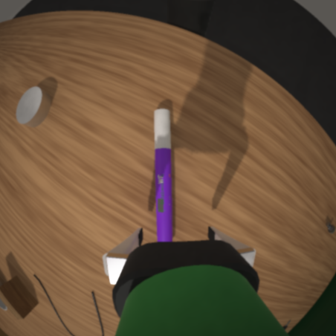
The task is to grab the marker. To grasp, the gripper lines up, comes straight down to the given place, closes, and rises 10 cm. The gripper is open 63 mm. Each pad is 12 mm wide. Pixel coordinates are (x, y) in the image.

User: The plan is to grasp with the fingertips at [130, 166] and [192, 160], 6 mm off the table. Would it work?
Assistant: Yes.
